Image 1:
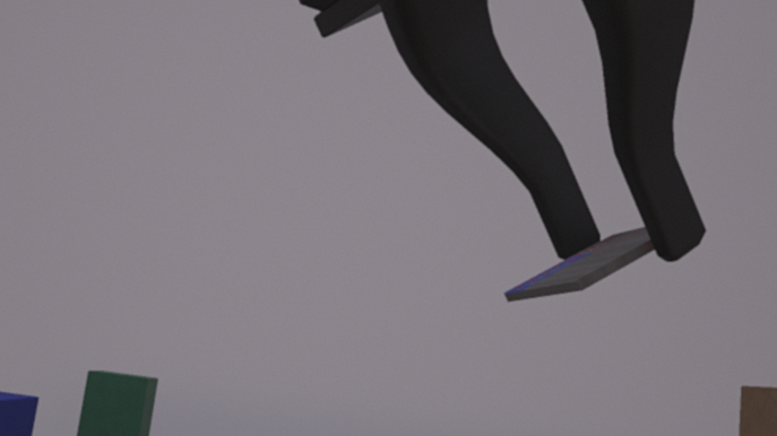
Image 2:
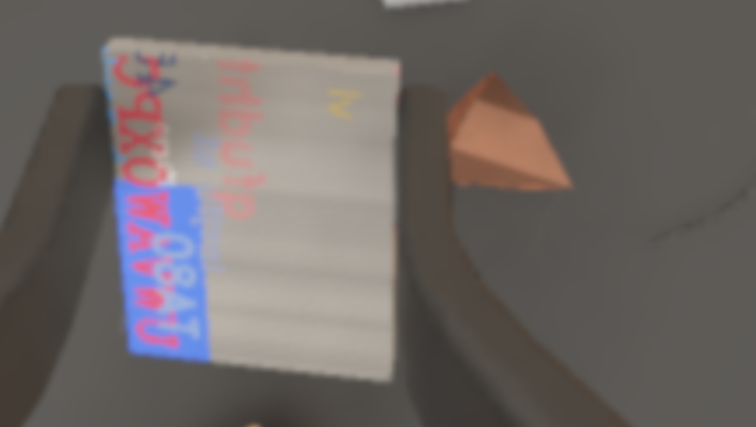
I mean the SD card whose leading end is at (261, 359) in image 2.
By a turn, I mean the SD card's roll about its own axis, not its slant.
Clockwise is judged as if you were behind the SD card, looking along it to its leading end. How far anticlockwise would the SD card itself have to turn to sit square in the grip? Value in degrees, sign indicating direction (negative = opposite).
+8
